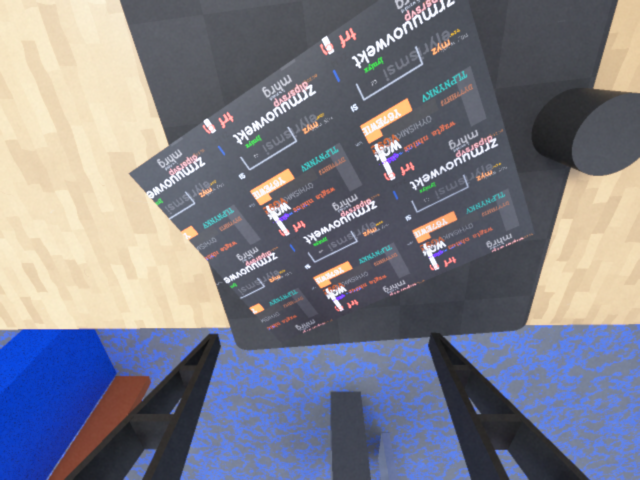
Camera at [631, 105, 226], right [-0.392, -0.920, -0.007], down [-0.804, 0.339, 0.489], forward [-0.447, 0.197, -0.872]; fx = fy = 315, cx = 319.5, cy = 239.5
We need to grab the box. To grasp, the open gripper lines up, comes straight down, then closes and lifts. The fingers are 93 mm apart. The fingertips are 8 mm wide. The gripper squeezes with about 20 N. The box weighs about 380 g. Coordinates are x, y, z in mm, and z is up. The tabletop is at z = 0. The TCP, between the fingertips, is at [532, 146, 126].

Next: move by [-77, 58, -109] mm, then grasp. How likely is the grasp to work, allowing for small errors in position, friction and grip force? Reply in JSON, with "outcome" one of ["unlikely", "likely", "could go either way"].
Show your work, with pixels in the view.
Open fingertips: [244, 321] and [348, 321]
Their height above the table: 17 mm
Way in: clear.
Between the pads: nothing. They close 5 mm to the side of it.
Answer: {"outcome": "unlikely"}
